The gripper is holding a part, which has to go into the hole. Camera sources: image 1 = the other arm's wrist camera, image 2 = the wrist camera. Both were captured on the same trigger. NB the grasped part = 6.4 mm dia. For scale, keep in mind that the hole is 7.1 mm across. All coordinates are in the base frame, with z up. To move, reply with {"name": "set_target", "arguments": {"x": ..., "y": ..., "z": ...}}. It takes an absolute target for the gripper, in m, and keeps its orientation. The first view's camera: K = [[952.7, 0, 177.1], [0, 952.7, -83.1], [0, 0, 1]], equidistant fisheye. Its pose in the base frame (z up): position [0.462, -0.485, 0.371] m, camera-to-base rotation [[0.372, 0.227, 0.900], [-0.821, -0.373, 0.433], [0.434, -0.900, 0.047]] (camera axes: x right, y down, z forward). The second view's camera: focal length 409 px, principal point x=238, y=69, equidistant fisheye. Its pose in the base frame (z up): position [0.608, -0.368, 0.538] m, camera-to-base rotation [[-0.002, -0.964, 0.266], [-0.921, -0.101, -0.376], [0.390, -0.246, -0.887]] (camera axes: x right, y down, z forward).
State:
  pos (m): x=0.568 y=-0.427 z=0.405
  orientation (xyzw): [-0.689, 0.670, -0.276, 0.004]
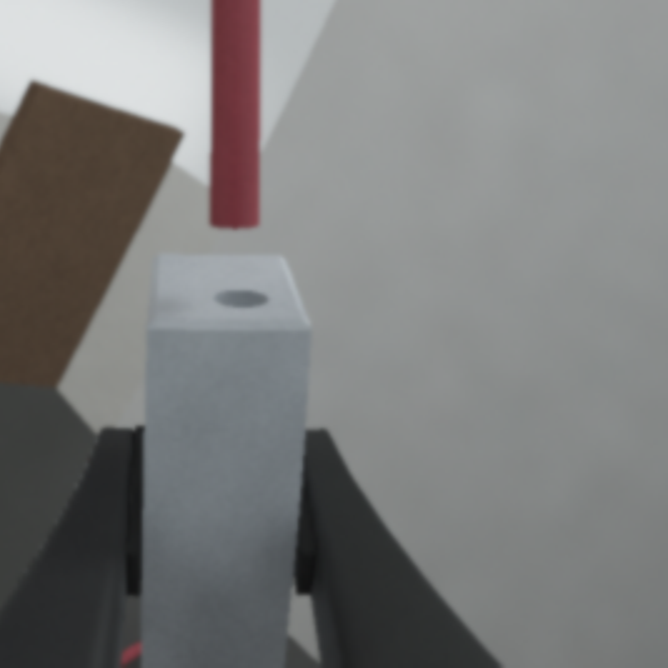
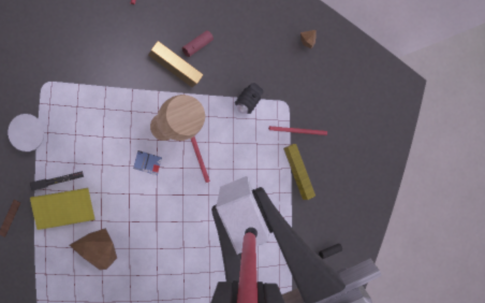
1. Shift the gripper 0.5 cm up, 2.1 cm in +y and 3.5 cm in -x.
{"name": "set_target", "arguments": {"x": 0.533, "y": -0.406, "z": 0.410}}
